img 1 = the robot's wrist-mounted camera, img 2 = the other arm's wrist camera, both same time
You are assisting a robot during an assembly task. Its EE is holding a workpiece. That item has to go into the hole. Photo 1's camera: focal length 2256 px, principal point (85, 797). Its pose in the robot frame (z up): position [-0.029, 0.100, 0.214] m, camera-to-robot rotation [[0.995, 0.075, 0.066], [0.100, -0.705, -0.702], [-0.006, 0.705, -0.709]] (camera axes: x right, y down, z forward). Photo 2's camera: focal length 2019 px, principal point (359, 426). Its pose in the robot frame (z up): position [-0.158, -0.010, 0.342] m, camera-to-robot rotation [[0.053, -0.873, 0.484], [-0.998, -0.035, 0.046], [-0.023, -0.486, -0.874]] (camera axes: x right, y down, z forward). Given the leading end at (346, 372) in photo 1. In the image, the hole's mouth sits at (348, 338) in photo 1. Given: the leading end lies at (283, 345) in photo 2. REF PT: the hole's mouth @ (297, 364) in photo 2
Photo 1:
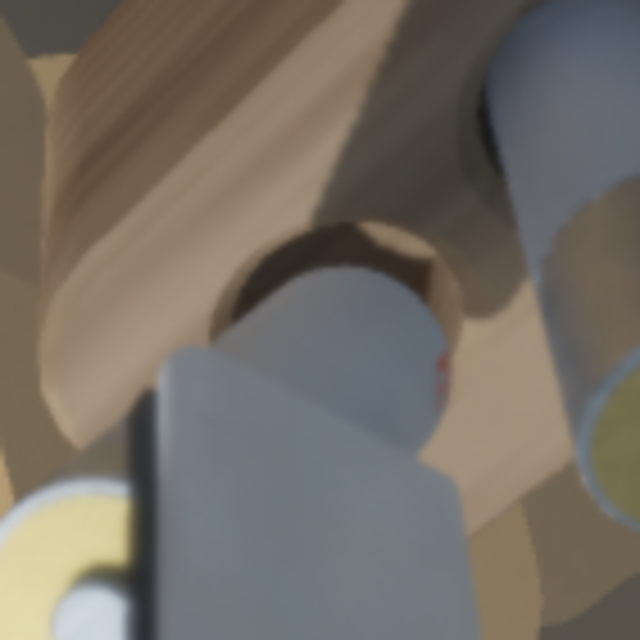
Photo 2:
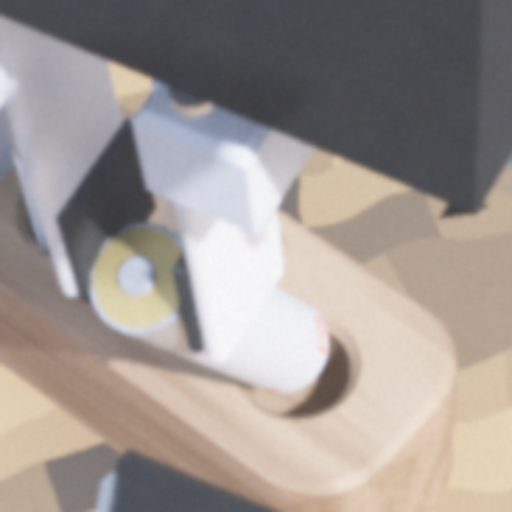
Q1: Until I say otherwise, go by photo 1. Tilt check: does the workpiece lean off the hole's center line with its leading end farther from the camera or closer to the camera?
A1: Farther
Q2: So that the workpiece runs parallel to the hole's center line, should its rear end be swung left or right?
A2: Right
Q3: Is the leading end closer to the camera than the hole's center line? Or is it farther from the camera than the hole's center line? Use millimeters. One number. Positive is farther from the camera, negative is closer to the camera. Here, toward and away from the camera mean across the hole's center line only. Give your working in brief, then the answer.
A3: Photo 1: leading end at (346, 372), hole at (348, 338)
Photo 2: leading end at (283, 345), hole at (297, 364)
Let g be the gap along the axis, d the offset away from photo 1's camera, and s the offset to the right in photo 1
s ≈ -0.5 mm
In photo 1 it looks 2.2 mm out along the axis: 0.56 g + 0.83 d = 2.2
In photo 2 it looks -1.8 mm across the axis (right is positive): 0.99 d - 0.14 s = -1.8
Solving: g = 6.7 mm, d = -1.9 mm
Answer: -1.9
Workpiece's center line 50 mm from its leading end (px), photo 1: (105, 624)
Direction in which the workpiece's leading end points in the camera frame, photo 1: [0.33, -0.40, 0.85]
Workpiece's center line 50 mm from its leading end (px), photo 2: (139, 277)
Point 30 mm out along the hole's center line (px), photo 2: (286, 253)
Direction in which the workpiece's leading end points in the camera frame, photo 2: [0.32, 0.13, 0.94]
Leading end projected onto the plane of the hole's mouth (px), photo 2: (285, 369)
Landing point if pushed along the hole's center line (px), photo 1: (338, 315)
